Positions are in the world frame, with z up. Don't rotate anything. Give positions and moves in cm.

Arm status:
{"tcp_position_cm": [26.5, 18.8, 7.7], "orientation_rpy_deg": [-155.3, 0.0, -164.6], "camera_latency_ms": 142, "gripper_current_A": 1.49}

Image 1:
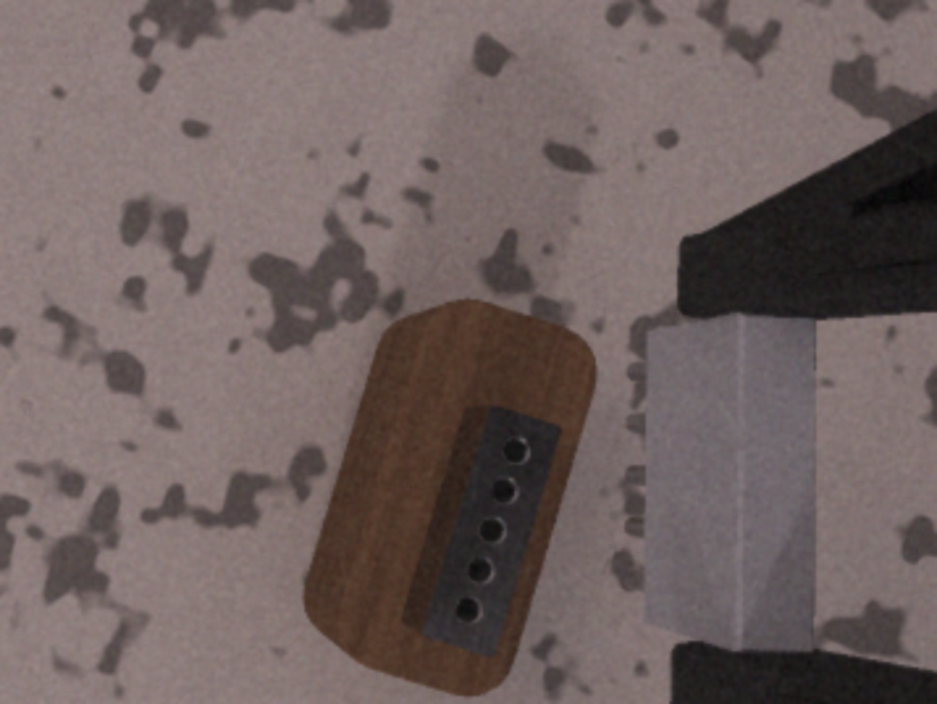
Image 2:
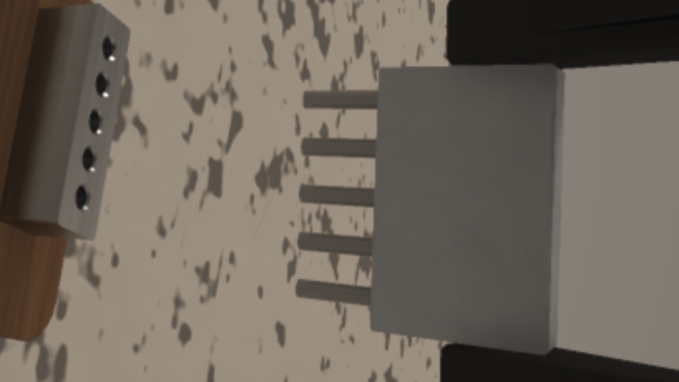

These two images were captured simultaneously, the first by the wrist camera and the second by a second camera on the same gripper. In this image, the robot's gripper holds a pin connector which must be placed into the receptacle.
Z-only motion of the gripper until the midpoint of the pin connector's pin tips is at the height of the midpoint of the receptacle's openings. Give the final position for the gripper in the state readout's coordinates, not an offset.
[26.5, 18.8, 4.9]

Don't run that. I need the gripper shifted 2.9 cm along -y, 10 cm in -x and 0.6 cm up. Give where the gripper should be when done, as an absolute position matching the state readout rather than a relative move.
[16.5, 15.9, 8.3]

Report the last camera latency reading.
142 ms
